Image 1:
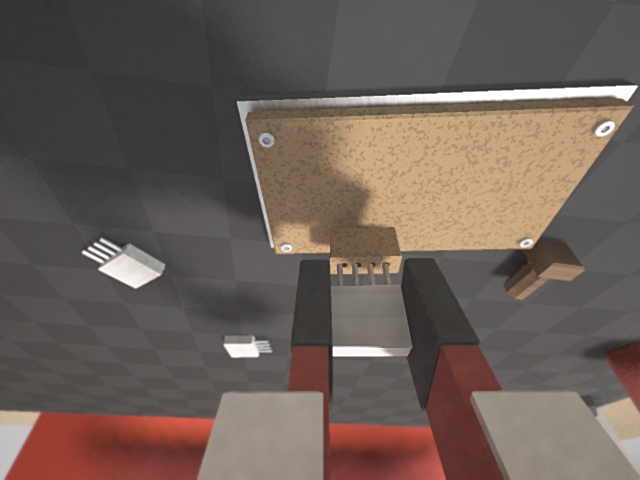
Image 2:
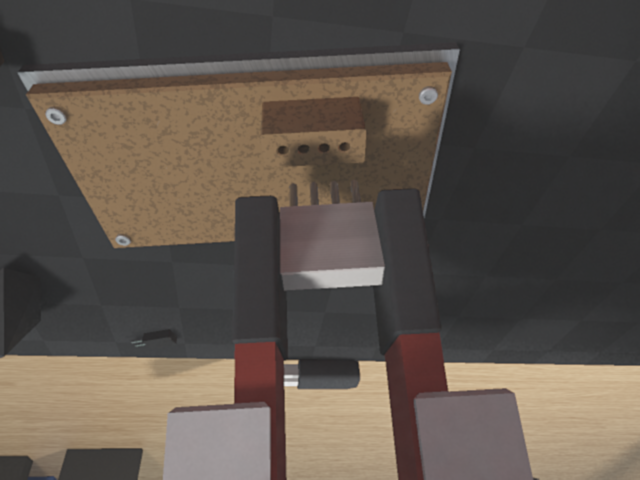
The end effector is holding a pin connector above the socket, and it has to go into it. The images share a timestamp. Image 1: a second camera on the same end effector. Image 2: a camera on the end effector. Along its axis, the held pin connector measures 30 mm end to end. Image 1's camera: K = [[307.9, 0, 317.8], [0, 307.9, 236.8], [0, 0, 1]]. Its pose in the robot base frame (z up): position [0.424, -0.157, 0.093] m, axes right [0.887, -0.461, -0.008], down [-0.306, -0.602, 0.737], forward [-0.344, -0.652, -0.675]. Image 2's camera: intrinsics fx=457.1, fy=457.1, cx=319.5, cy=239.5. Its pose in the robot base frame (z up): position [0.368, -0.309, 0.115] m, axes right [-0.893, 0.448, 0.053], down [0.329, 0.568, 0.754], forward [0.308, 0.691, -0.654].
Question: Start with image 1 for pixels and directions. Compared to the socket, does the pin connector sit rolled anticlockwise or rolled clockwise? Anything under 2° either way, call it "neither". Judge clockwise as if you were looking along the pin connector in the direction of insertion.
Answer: neither
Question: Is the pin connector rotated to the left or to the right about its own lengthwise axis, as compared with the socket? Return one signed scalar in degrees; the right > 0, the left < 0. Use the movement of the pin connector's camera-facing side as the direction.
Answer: 1
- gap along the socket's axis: 5.3 mm
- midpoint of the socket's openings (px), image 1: (364, 265)
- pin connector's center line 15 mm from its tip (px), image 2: (327, 228)
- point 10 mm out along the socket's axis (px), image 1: (367, 288)
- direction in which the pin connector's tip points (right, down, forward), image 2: [-0.06, -0.75, 0.66]
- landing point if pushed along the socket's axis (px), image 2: (322, 170)
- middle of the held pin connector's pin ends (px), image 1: (362, 265)
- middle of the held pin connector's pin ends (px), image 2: (323, 184)
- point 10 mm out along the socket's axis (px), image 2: (315, 176)
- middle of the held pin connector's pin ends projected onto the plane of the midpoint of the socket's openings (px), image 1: (360, 253)
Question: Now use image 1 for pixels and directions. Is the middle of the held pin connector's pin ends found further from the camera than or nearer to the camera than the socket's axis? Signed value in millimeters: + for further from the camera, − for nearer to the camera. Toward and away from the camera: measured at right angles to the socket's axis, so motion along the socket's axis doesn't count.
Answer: -7.3
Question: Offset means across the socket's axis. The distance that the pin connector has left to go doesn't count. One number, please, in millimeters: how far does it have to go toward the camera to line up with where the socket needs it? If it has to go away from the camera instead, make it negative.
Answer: -7.3 mm
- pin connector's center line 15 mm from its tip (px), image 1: (366, 304)
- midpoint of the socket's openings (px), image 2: (314, 149)
